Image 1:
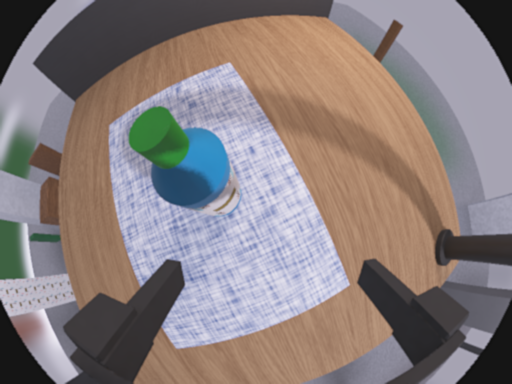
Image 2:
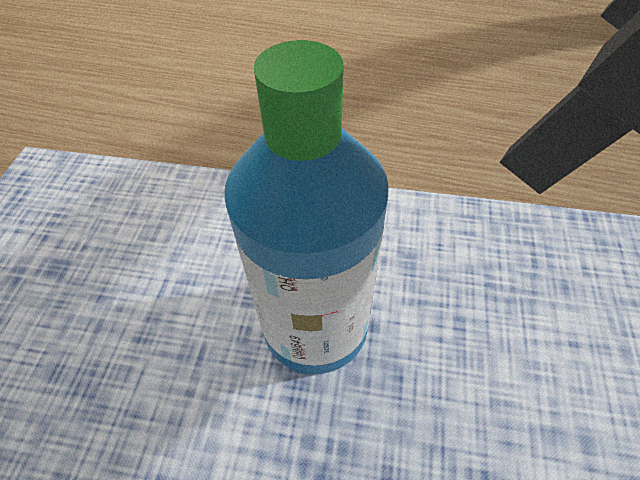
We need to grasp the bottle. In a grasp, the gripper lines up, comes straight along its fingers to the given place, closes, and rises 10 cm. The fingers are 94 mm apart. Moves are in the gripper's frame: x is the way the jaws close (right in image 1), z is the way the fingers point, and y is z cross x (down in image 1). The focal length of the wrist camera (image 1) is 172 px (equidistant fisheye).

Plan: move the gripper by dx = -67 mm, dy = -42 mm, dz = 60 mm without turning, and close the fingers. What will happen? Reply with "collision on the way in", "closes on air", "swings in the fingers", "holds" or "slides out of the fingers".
holds

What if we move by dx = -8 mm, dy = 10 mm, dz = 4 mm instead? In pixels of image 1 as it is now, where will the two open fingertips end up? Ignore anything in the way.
[175, 281] and [340, 284]

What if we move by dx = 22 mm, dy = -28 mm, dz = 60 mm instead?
[237, 199] and [350, 201]

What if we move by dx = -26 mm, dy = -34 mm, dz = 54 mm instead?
[177, 190] and [300, 193]

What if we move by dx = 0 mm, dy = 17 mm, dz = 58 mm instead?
[212, 251] and [322, 252]

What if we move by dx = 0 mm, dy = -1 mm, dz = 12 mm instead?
[190, 260] and [351, 260]

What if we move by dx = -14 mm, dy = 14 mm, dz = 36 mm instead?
[187, 259] and [315, 263]

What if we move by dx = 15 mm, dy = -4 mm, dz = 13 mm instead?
[216, 257] and [370, 252]

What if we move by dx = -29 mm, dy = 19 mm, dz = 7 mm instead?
[153, 283] and [303, 295]
